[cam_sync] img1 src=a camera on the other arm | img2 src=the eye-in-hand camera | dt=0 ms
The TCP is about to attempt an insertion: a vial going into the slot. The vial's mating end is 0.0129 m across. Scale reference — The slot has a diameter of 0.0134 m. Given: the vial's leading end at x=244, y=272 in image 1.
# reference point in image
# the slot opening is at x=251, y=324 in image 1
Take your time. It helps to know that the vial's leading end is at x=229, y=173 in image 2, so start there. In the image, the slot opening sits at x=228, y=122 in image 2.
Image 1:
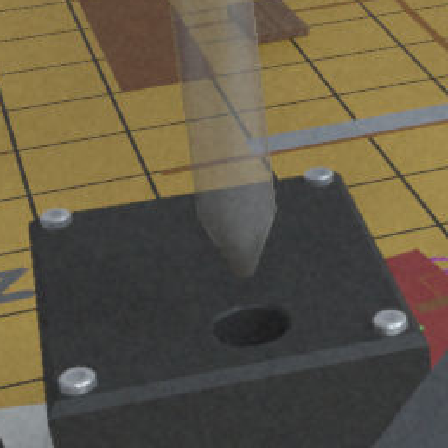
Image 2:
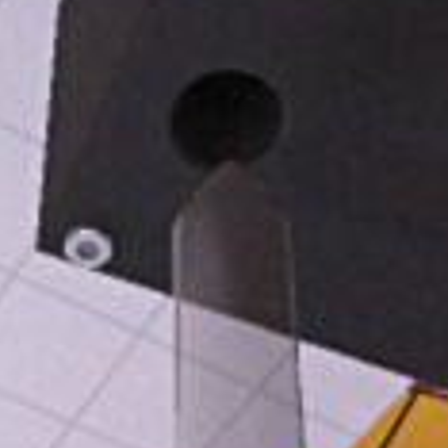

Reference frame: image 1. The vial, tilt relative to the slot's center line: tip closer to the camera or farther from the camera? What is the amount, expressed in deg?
0°
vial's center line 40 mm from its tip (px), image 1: x=217, y=55
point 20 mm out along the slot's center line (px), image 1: x=238, y=223
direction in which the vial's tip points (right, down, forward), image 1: [0.01, 0.88, 0.47]
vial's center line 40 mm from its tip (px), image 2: x=237, y=404
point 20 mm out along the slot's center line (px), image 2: x=232, y=222
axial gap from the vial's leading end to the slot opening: 10.4 mm
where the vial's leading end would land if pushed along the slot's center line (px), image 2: x=227, y=122
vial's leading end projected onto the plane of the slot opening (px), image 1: x=251, y=324
